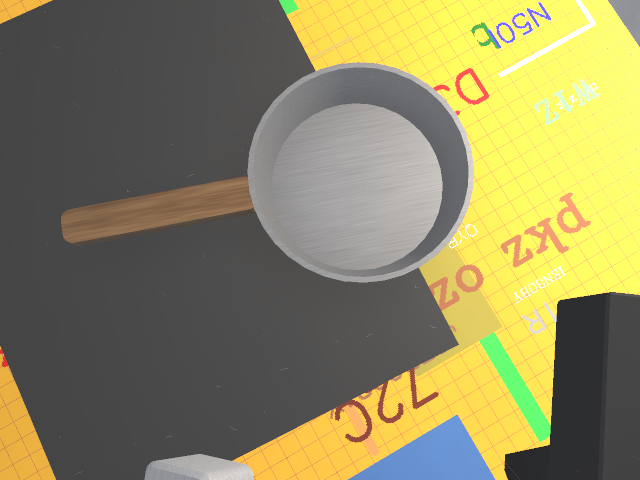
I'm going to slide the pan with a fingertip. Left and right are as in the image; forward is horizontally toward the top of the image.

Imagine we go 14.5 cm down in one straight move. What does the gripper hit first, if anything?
The table
